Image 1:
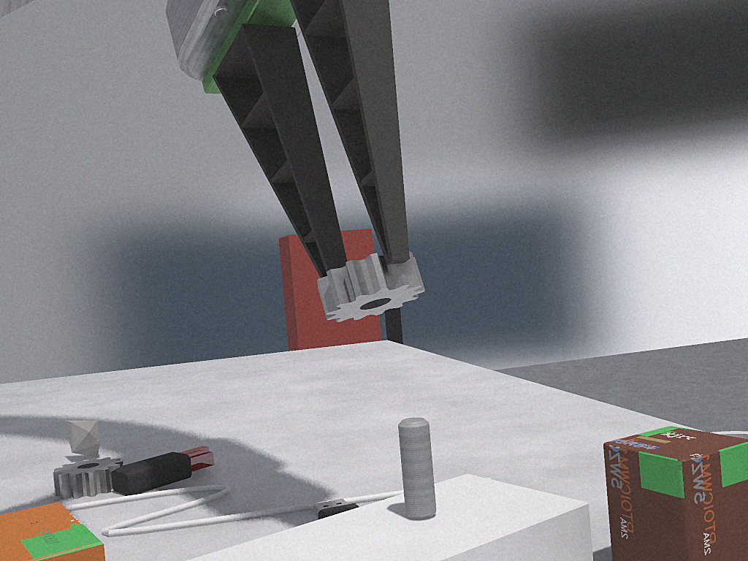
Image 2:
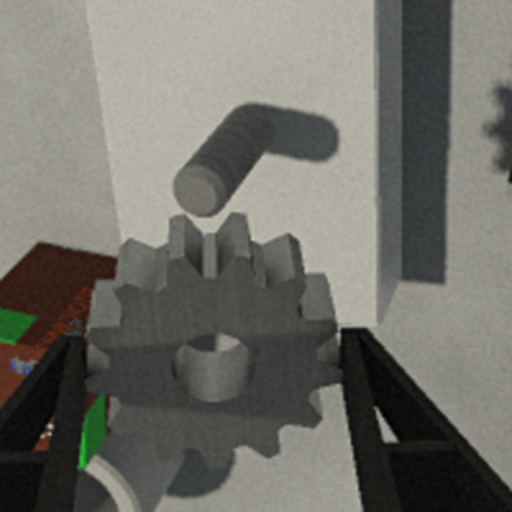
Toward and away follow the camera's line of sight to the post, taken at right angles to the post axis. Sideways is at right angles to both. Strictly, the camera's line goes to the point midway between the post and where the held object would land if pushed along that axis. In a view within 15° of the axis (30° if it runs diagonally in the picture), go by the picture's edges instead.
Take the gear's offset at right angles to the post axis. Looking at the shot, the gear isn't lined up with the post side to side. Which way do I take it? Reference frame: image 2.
Left

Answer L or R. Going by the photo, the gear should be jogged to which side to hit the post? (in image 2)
L

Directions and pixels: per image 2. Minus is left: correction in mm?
-12.2 mm

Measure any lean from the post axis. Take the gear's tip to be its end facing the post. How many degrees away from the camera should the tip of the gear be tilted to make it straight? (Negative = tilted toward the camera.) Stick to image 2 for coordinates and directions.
-12°

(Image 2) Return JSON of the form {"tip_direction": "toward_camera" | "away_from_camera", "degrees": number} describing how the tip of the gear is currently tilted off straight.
{"tip_direction": "away_from_camera", "degrees": 12}

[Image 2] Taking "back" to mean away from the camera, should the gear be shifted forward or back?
back

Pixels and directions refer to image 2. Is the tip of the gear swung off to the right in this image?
No.

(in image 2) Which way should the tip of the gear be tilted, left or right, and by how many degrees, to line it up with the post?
Right, 17 degrees

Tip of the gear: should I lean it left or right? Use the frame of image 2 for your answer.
Right.
